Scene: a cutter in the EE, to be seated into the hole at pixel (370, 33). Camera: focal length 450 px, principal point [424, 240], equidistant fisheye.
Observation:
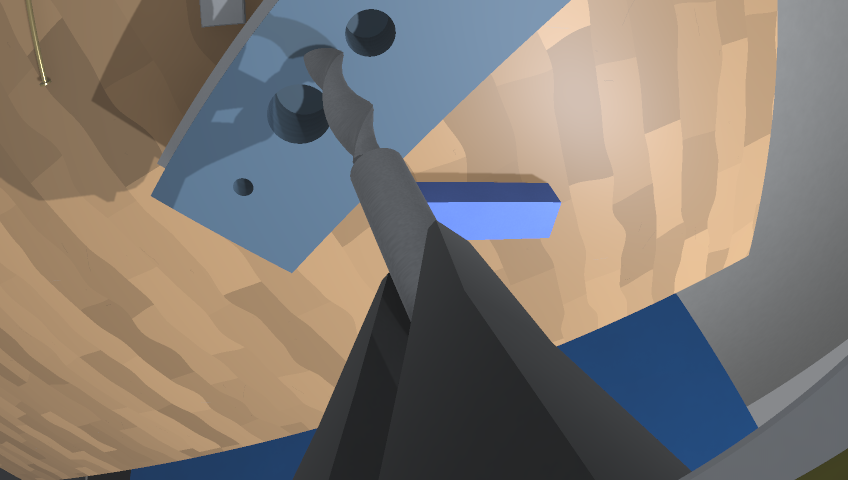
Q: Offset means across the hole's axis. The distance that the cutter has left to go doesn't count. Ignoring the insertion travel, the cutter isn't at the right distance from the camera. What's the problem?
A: It's too far from the camera.
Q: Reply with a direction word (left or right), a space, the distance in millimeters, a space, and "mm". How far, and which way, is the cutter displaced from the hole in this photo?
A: left 14 mm
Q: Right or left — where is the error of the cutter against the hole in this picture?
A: Left
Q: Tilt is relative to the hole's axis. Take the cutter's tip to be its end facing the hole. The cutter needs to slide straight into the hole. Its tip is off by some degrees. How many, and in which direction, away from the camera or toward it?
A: 11 degrees, toward the camera.
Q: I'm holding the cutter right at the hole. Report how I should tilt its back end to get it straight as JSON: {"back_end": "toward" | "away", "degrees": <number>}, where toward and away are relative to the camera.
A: {"back_end": "toward", "degrees": 11}
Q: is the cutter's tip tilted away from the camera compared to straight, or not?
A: no
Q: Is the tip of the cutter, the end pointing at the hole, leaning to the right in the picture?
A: No
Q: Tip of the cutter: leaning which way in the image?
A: Left
